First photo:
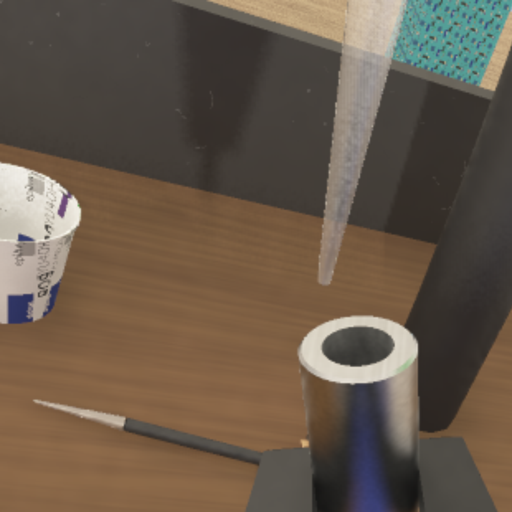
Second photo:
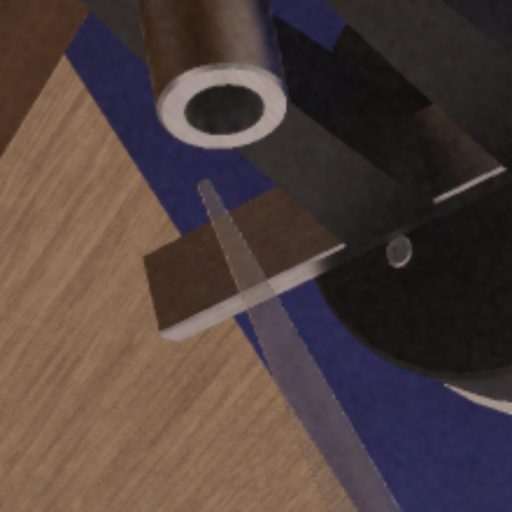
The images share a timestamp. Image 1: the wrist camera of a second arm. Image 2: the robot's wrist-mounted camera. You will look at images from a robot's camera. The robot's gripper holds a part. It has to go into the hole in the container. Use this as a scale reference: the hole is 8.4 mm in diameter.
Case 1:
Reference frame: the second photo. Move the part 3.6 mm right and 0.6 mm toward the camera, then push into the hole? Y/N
No. Tilt the part's tail end 13 degrees left and 5 degrees away from the camera, pivoting on its tip. Then make that move, and guide it straight in.
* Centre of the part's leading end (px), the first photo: (323, 281)
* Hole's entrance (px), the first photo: (357, 345)
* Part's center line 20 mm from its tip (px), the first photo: (359, 94)
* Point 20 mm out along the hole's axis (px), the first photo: (347, 170)
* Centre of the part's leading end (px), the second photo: (203, 184)
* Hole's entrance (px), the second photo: (224, 110)
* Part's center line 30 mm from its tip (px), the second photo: (322, 429)
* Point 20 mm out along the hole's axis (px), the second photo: (259, 288)
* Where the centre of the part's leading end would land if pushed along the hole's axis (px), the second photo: (191, 118)
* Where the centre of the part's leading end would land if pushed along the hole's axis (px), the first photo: (329, 340)

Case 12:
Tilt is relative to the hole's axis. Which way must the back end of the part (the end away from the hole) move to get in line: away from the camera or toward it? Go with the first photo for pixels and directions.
Away from the camera

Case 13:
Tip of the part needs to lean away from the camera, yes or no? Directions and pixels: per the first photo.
No
